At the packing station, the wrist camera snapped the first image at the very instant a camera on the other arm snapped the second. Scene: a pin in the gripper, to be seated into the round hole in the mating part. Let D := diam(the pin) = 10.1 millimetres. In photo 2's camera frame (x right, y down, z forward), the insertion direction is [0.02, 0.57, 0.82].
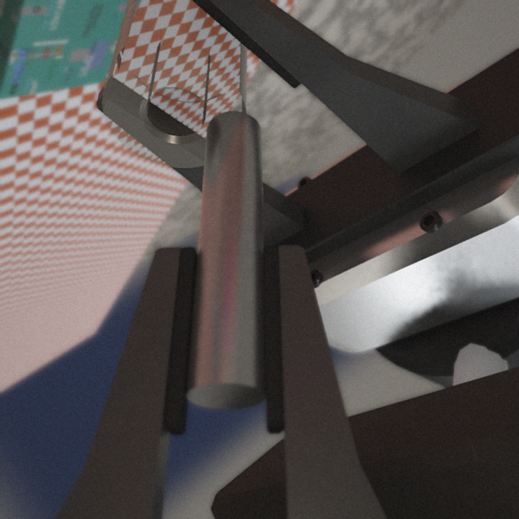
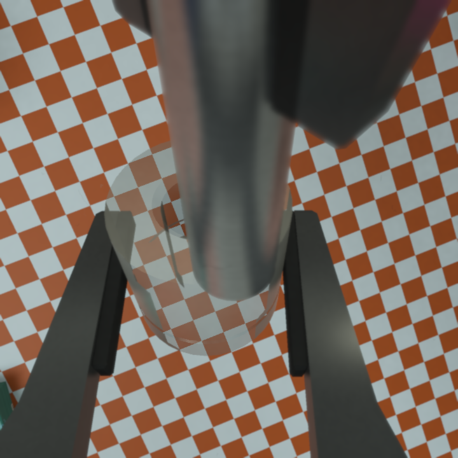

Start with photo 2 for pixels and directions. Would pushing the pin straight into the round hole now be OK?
Not yet. Move the pin 0.0039 m left and 0.0101 m farther from the camera. Then guide it straight in.
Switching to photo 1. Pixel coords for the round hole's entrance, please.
(175, 117)
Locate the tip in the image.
(234, 133)
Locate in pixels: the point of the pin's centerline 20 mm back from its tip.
(231, 218)
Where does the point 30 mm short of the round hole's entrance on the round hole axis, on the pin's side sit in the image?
(157, 257)
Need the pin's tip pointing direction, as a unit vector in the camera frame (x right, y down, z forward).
[-0.01, -0.83, 0.56]
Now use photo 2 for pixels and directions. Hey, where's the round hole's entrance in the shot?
(198, 200)
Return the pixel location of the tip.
(233, 262)
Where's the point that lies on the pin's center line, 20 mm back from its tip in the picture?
(232, 141)
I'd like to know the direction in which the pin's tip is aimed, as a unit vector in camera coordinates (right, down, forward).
[0.02, 0.57, 0.82]
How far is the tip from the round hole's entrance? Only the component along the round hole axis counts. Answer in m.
0.0001 m
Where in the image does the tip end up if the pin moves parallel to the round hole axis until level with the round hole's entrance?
(233, 263)
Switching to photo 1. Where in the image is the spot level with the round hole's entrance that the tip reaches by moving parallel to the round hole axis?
(234, 132)
